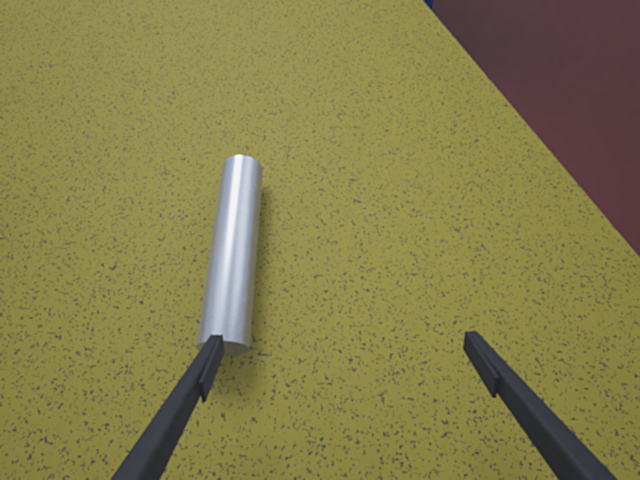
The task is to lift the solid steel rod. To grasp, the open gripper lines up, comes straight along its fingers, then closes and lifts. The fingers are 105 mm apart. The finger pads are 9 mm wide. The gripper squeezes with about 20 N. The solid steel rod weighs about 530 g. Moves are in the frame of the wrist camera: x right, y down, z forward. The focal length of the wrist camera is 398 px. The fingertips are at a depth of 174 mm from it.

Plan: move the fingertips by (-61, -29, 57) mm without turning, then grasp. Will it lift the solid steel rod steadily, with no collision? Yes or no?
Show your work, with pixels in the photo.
Open fingertips: (143, 267) and (323, 264)
Their height above the table: 10 mm
Way in: clear.
The fingers overlap it by 31 mm from their tips.
Width at the pads: 26 mm
Once gripped, the pads press on it head-on.
Weight: about 530 g
Center of mass: (234, 246)
The pads can hold that.
Answer: Yes

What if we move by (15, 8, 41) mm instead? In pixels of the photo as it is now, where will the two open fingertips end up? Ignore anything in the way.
(270, 338) and (464, 336)

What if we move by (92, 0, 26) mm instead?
(419, 329) and (627, 326)
